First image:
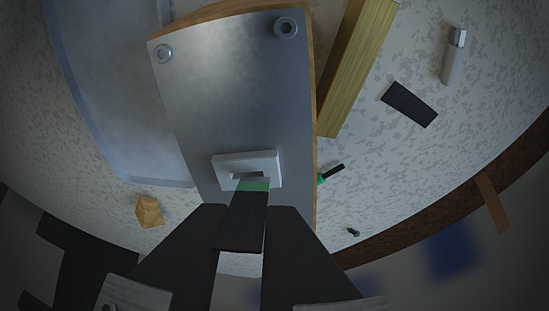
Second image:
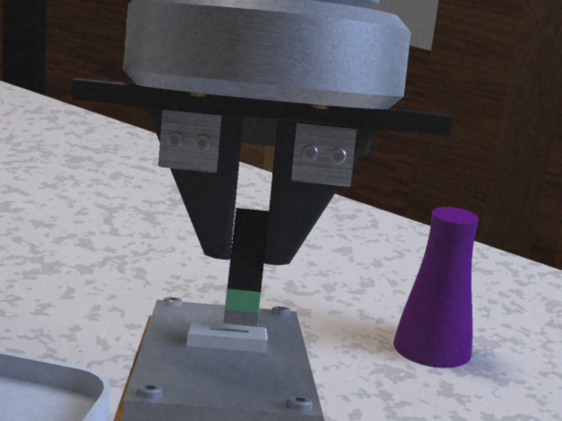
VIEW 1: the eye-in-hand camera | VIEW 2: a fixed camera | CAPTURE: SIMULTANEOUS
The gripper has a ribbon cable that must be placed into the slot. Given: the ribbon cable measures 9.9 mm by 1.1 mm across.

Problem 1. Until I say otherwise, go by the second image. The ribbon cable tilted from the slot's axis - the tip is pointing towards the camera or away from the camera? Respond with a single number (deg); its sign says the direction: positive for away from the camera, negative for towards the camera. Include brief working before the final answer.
If it were straight, the ribbon cable would be seen about 77° from end-on
It's seen about 92° from end-on
Its rear end leans 92 - 77 = 15° away from the camera, so its tip points towards the camera
Final answer: -15
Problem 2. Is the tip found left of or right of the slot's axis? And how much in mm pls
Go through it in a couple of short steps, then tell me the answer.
Tip at (240, 324), slot at (227, 329)
Gap along the axis ≈ 1.7 mm
Pushed straight in, it lands at (239, 330)
Its miss has a component of 11.8 px right
Scale that way ≈ 3.45 px/mm
Offset = 11.8 / 3.45 = 3.4 mm
Final answer: right, 3.4 mm
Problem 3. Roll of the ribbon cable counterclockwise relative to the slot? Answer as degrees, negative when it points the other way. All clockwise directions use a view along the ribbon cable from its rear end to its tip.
-7
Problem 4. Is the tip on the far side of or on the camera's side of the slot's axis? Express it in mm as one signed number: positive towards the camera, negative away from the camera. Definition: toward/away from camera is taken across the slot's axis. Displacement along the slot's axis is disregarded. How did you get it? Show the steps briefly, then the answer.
The second image: tip at (240, 324), slot at (227, 329)
The first image: tip at (255, 177), slot at (246, 175)
Let g be the gap along the axis, d the offset away from the second image's camera, and s the offset to the right in the second image
s ≈ 3.4 mm
In the second image it looks 1.7 mm out along the axis: 0.97 g + 0.24 d = 1.7
In the first image it looks 0.2 mm out along the axis: 0.65 g - 0.71 d - 0.25 s = 0.2
Solving: g = 1.7 mm, d = 0.1 mm
Final answer: -0.1
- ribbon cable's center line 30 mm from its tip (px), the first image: (239, 238)
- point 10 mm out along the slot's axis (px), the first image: (242, 196)
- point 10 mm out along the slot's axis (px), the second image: (231, 296)
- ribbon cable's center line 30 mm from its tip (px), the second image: (251, 222)
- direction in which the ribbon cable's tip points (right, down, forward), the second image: [-0.10, 0.99, -0.14]
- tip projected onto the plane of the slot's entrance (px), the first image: (256, 174)
